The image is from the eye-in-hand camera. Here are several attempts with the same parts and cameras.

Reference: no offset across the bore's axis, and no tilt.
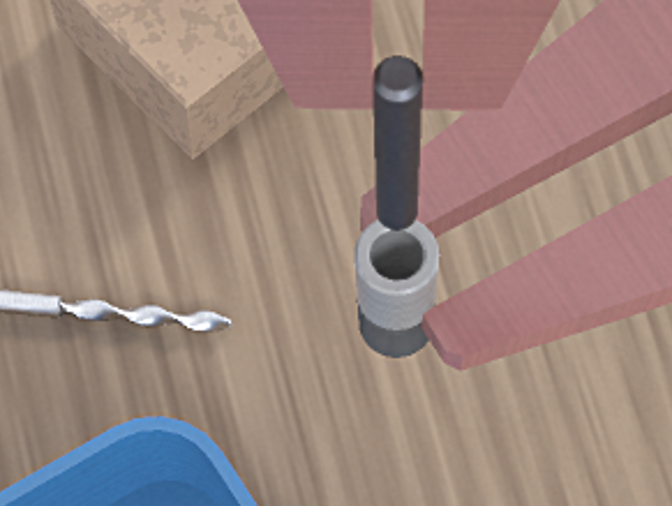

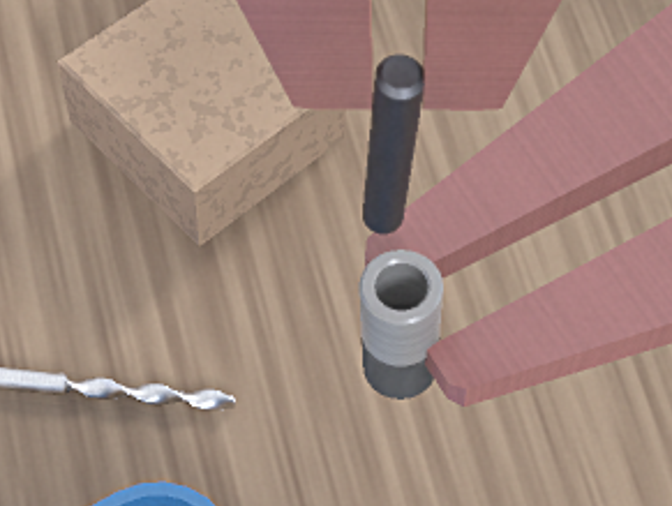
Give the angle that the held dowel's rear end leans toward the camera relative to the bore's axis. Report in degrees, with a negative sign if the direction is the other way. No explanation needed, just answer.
5

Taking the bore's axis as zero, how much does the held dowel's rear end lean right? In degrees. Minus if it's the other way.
4

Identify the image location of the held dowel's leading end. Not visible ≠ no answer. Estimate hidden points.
(382, 217)
